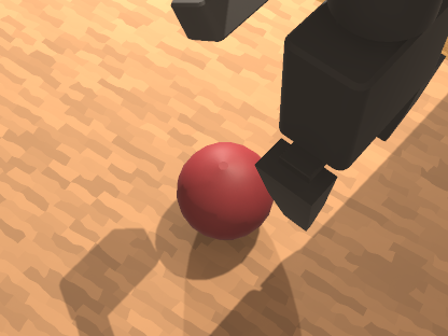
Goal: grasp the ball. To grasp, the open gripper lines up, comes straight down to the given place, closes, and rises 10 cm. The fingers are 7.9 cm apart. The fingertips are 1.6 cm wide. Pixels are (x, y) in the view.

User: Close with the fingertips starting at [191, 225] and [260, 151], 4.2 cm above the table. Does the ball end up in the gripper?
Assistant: Yes
